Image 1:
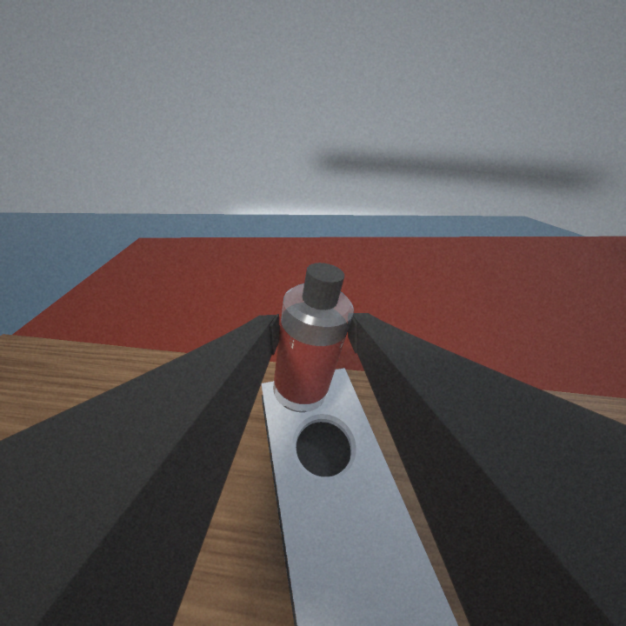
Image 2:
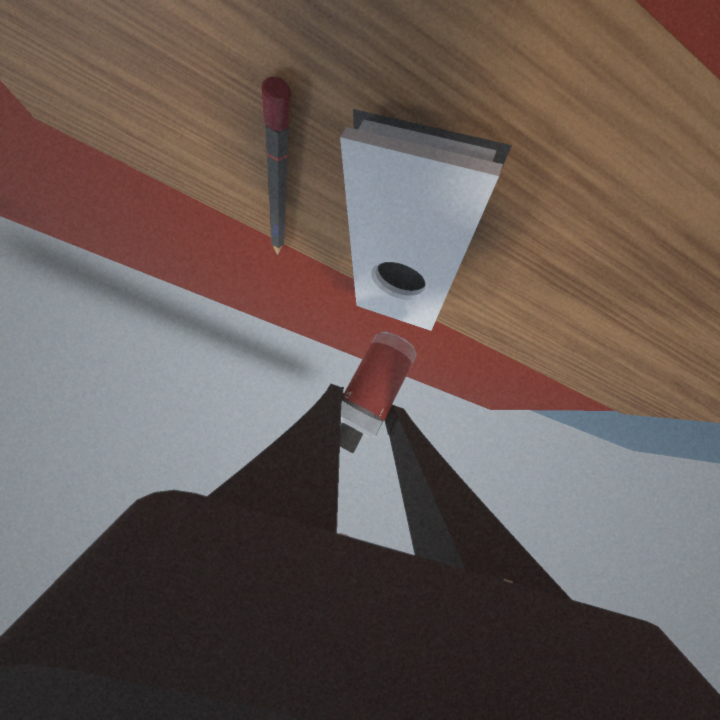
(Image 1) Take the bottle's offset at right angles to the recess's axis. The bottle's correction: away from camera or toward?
Toward the camera.
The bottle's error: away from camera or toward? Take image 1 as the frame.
Away from the camera.
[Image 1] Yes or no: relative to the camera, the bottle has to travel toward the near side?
Yes
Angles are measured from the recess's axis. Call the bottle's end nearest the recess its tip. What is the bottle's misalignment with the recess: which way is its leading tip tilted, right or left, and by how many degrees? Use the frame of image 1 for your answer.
Left, 5.0 degrees
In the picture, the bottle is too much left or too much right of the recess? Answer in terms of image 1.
Too much left
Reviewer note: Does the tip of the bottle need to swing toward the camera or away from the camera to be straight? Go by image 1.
The tip needs to swing 4.1° away from the camera.
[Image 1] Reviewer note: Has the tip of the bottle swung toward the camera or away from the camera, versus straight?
The tip has swung 4.1° toward the camera.
